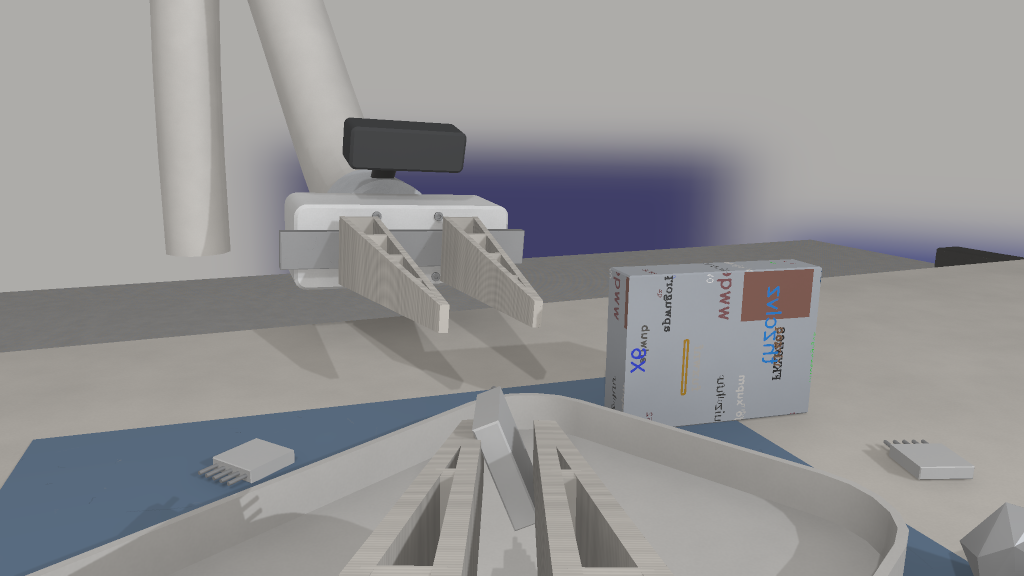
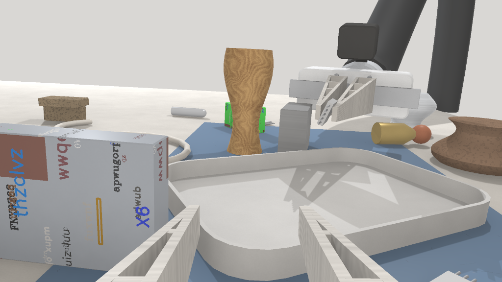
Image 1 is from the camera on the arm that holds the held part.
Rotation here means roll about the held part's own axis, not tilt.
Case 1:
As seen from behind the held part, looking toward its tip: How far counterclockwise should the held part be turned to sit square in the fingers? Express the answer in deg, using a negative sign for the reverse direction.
-22
